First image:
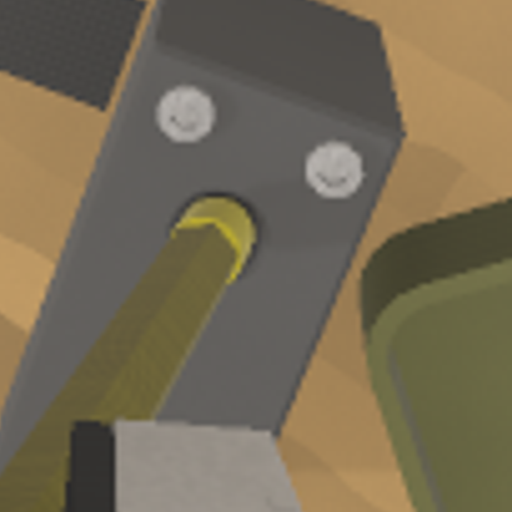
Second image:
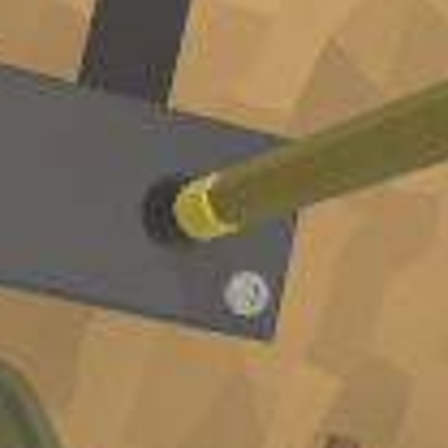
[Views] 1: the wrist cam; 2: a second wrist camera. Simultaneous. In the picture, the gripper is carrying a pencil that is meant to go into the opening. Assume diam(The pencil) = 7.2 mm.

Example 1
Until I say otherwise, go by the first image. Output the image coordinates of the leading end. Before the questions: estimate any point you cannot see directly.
[218, 231]
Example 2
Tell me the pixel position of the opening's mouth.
[218, 237]
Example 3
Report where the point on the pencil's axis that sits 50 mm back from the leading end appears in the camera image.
[111, 402]
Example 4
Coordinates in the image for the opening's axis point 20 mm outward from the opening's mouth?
[212, 317]
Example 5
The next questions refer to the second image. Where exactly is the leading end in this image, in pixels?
[198, 211]
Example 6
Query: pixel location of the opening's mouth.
[178, 212]
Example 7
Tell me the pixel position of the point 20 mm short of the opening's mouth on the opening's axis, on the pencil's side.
[233, 211]
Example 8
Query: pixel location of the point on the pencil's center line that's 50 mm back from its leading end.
[407, 135]
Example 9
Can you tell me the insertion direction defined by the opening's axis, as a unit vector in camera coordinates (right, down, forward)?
[-0.32, 0.08, 0.95]
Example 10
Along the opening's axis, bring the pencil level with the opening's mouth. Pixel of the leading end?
[190, 212]
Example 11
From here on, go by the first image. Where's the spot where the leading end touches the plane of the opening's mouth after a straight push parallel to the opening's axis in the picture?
[219, 221]
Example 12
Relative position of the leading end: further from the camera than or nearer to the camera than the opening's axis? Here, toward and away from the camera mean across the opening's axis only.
nearer
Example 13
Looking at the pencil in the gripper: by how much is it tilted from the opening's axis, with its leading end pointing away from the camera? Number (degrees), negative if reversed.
5.7
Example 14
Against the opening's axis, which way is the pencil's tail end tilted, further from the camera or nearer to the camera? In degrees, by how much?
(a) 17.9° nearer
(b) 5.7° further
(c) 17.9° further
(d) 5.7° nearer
d
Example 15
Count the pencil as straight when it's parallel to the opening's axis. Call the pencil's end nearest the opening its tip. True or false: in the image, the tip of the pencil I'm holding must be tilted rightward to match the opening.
False
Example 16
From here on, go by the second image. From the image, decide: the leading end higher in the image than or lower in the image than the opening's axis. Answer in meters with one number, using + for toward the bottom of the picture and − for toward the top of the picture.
0.000
